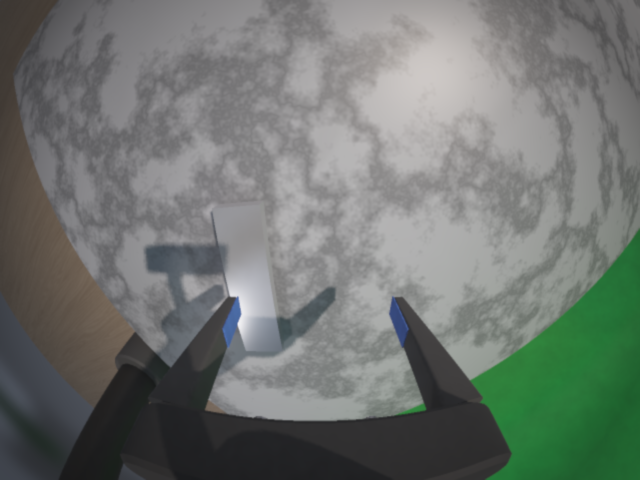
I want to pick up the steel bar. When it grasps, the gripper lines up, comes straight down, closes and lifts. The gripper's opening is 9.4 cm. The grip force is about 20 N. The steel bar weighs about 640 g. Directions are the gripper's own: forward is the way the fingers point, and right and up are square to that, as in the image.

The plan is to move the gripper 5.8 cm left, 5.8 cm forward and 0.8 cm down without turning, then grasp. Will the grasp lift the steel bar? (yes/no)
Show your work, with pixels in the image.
Open fingertips: (197, 269) and (302, 272)
Their height above the table: 1.0 cm
Way in: clear.
The fingers overlap it by 0.5 cm from their tips.
Width at the pads: 3.8 cm
Once gripped, the pads press on it head-on.
Weight: about 640 g
Center of mass: (251, 286), 1.7 cm horizontally from the middle of where it's gripped
The pads can hold that.
Answer: yes
